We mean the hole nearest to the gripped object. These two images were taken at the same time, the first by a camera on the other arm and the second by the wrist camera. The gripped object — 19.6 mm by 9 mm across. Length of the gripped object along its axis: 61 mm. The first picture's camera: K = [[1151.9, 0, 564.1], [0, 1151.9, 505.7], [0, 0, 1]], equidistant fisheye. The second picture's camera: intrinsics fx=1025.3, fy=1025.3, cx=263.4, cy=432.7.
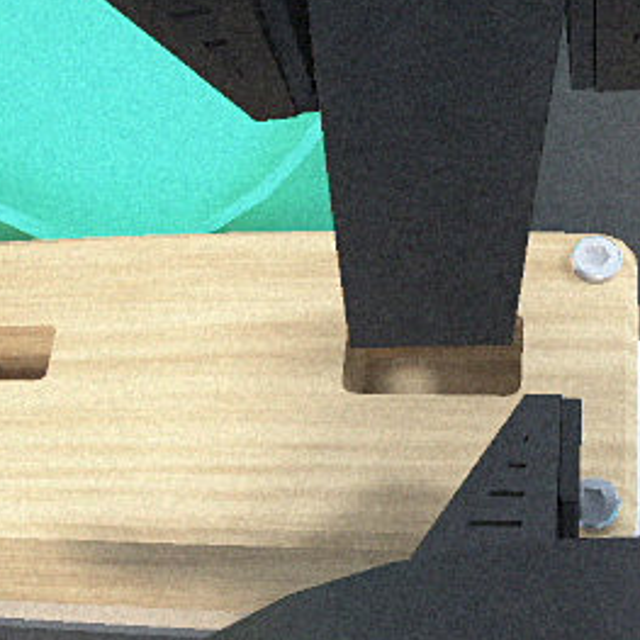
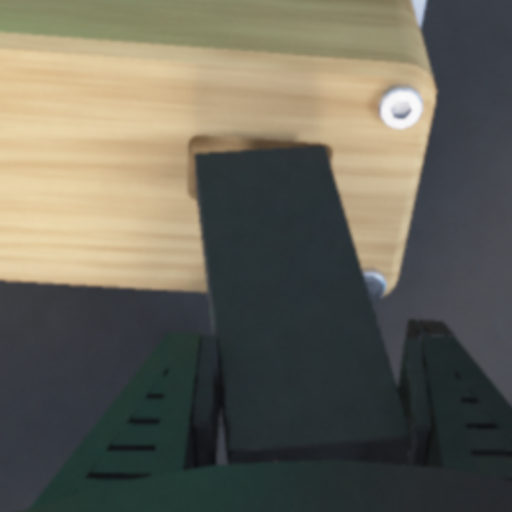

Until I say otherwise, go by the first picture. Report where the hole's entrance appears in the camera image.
(432, 351)
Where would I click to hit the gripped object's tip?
(430, 314)
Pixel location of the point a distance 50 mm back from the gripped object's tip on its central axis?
(435, 36)
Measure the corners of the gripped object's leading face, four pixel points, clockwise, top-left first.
(350, 283), (509, 281), (512, 346), (349, 349)
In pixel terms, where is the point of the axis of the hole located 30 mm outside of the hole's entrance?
(403, 221)
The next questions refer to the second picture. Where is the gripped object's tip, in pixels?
(260, 174)
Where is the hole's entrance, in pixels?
(258, 172)
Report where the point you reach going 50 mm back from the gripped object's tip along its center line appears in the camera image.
(306, 402)
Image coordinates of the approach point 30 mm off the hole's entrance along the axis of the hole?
(259, 290)
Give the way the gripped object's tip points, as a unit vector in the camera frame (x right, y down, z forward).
[-0.11, -0.71, 0.70]
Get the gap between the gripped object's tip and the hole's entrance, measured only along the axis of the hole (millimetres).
5.0 mm
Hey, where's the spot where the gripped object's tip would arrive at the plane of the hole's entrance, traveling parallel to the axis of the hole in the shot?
(260, 157)
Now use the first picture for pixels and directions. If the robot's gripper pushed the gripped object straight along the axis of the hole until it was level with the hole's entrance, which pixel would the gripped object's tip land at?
(434, 333)
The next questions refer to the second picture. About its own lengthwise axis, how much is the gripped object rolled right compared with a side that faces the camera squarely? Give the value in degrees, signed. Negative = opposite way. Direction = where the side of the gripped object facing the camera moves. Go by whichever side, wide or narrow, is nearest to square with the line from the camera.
9.7
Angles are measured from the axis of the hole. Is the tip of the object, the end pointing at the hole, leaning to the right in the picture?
No
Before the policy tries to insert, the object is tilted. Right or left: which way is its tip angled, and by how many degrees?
Left, 6.0 degrees
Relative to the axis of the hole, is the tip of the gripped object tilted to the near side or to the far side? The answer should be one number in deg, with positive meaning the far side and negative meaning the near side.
-0.1
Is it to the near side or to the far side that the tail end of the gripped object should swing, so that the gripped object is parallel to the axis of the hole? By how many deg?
near side, 0.1°
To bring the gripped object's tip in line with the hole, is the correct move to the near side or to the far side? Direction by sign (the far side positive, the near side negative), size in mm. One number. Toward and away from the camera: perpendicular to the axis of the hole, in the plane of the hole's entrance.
2.6
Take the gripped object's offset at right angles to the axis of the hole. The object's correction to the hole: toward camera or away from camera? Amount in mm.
Away from camera, 2.6 mm.
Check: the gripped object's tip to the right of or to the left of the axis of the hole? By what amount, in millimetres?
right, 0.2 mm
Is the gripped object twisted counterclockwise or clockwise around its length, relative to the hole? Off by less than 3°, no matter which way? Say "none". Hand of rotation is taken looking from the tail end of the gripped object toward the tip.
counterclockwise
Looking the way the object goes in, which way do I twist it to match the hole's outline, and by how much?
Clockwise, 4.8°
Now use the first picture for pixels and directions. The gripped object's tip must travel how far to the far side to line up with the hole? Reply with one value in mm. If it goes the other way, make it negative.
-2.5
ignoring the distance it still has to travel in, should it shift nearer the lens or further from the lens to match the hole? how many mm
nearer the lens, 2.5 mm
